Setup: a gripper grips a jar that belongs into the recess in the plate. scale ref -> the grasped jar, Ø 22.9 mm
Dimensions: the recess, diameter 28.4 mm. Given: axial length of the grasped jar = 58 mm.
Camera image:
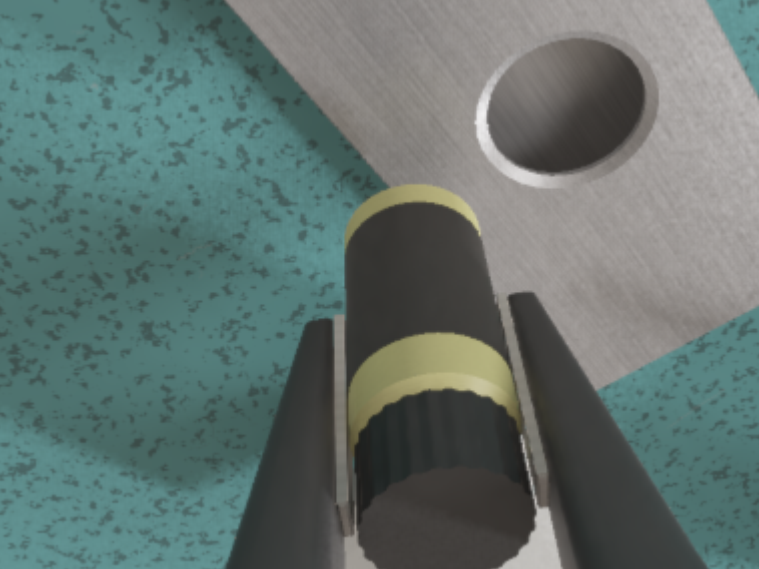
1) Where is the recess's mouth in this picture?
[568, 113]
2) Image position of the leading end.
[411, 232]
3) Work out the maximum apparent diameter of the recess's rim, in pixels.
164 px
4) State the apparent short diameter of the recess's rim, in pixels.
132 px
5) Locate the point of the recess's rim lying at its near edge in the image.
[553, 45]
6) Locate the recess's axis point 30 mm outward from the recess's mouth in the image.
[615, 222]
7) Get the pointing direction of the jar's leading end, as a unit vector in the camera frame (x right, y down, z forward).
[-0.11, -0.50, 0.86]
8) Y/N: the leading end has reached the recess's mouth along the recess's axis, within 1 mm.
No
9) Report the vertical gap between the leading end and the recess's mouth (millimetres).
10.2 mm
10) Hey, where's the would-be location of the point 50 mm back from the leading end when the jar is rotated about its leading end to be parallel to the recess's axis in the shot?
[450, 483]
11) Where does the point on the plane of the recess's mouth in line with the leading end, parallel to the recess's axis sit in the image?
[405, 196]
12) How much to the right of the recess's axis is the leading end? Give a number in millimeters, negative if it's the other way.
-31.5
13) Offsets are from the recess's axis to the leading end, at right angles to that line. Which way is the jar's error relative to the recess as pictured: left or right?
Left
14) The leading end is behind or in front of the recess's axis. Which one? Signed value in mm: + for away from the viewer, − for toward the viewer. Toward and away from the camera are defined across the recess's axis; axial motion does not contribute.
7.7
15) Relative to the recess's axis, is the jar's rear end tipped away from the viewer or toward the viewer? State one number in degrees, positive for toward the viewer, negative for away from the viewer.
2
